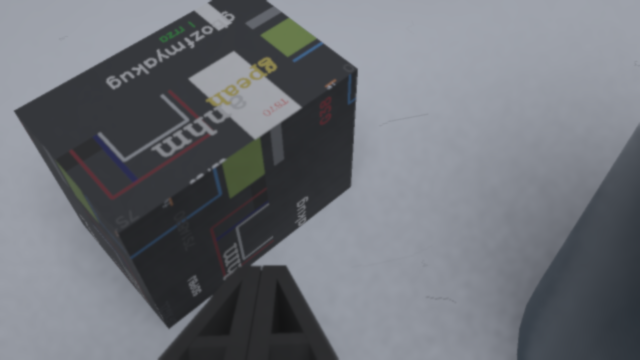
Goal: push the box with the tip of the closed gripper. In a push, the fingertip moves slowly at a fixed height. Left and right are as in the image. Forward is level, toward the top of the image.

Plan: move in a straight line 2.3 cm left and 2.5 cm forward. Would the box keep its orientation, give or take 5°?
No.

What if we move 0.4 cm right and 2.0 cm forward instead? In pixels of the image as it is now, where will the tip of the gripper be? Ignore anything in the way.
(287, 213)

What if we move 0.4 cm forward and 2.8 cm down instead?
(274, 335)
